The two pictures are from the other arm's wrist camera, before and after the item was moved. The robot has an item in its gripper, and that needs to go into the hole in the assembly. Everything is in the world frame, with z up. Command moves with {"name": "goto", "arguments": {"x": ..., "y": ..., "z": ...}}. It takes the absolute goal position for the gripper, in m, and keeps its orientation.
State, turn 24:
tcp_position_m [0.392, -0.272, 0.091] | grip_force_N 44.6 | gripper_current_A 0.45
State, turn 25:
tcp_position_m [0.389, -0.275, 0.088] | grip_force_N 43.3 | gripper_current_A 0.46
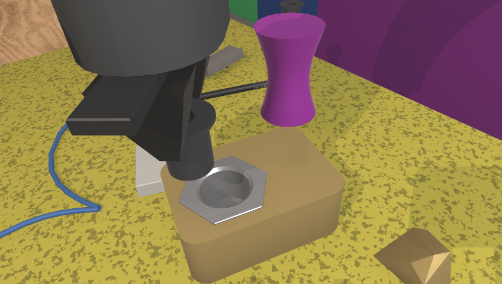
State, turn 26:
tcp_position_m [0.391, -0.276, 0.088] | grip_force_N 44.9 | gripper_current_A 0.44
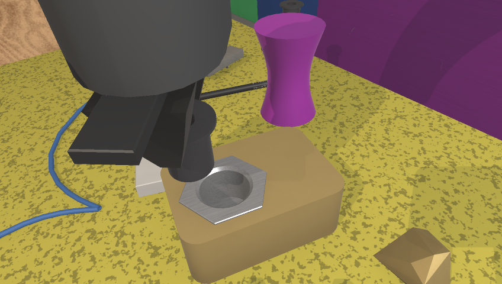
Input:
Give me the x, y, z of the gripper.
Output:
[0.391, -0.276, 0.088]
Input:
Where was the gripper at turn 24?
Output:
[0.392, -0.272, 0.091]
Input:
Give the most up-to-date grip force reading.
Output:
44.9 N
